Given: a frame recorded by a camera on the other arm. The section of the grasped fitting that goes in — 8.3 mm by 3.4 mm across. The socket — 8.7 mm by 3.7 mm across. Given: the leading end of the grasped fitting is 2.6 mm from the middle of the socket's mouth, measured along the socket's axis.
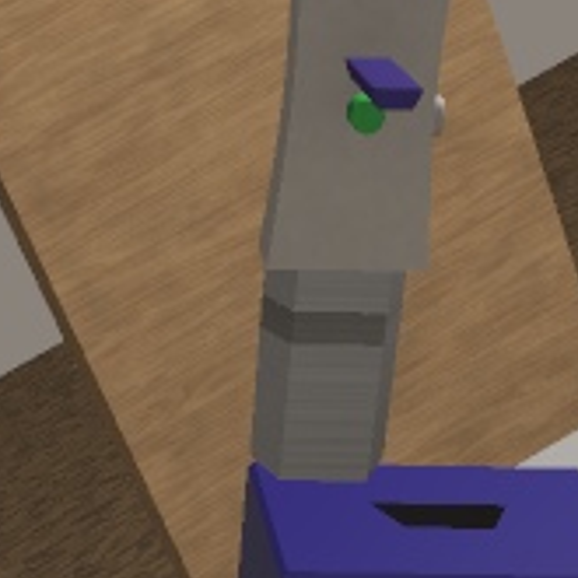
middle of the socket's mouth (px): (444, 515)
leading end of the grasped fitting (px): (319, 470)
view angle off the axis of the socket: 67 degrees
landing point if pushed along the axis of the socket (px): (315, 509)
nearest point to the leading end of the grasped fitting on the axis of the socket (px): (450, 476)
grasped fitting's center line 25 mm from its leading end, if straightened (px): (367, 35)
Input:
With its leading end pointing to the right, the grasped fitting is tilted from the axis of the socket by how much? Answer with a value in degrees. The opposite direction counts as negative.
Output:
0
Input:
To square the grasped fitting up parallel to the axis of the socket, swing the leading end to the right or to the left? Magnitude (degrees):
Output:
0 degrees
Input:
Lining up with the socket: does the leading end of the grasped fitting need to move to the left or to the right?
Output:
right
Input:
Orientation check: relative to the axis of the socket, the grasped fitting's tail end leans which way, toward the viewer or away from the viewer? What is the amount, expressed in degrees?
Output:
toward, 1 degree
